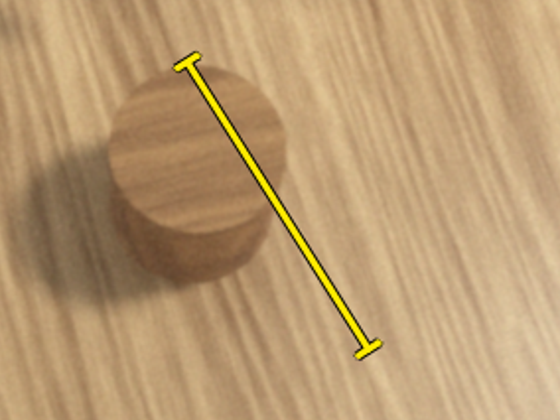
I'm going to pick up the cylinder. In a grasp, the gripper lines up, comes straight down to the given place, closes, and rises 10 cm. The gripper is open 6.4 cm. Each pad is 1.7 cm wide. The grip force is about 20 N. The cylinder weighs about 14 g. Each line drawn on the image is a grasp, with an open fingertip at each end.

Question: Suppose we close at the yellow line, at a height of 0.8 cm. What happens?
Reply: It's held firmly, and lifts cleanly.
